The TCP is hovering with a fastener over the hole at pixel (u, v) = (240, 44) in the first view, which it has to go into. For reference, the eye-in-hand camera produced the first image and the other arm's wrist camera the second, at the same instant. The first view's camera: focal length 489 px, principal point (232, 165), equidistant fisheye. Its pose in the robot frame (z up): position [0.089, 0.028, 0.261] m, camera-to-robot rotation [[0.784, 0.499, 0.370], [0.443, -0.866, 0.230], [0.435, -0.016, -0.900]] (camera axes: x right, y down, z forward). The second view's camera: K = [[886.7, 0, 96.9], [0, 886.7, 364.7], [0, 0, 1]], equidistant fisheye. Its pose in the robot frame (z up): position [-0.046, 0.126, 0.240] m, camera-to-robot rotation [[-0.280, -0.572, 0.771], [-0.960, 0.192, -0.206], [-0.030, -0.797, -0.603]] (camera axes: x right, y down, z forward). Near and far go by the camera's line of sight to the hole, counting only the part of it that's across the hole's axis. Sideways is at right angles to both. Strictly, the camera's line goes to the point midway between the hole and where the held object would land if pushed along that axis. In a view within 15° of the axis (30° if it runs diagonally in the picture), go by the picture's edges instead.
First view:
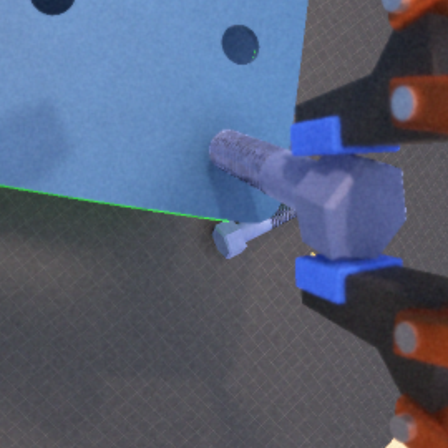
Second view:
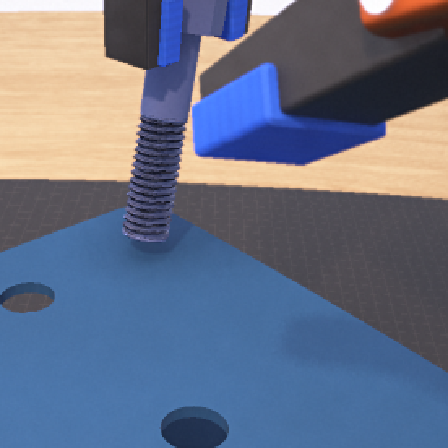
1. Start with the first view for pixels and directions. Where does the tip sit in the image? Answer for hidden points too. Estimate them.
(226, 149)
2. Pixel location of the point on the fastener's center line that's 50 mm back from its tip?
(331, 196)
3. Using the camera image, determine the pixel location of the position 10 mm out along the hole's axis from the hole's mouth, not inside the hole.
(256, 36)
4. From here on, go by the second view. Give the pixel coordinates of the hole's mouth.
(27, 297)
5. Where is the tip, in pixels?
(145, 235)
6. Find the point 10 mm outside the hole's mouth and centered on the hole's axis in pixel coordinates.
(24, 260)
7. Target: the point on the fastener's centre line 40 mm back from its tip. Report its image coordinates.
(170, 76)
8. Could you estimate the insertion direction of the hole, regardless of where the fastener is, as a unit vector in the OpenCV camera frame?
[0.03, 0.80, 0.60]
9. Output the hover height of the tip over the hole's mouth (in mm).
5.5 mm
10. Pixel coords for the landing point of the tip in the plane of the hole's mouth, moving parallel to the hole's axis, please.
(145, 254)
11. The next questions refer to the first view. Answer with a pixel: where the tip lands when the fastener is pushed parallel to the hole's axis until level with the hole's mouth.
(219, 150)
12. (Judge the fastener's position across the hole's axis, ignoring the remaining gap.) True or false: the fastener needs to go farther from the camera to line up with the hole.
True
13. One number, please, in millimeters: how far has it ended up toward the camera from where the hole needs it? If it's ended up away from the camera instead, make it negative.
+18.5 mm
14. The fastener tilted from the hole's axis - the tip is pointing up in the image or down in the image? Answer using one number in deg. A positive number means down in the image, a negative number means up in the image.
-13
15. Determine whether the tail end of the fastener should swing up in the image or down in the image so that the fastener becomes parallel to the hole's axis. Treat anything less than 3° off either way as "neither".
Up
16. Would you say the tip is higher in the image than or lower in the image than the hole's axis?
Lower
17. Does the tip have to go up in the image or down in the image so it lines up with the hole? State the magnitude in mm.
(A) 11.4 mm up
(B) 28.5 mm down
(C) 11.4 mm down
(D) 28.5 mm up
D
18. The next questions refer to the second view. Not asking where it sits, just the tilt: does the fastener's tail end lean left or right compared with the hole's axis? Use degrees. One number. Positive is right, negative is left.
9
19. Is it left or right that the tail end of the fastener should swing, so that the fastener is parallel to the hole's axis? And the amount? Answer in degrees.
Left, 9°
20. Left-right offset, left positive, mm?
-28.9 mm
